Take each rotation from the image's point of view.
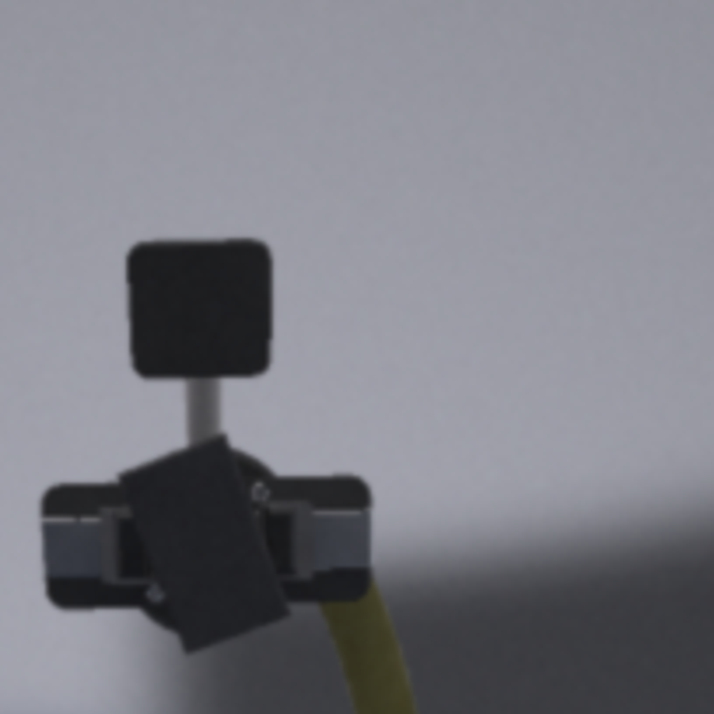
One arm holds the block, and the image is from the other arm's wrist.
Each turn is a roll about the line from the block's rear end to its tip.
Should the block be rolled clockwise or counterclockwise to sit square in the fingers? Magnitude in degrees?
clockwise, 19 degrees

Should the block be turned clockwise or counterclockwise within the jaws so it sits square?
clockwise
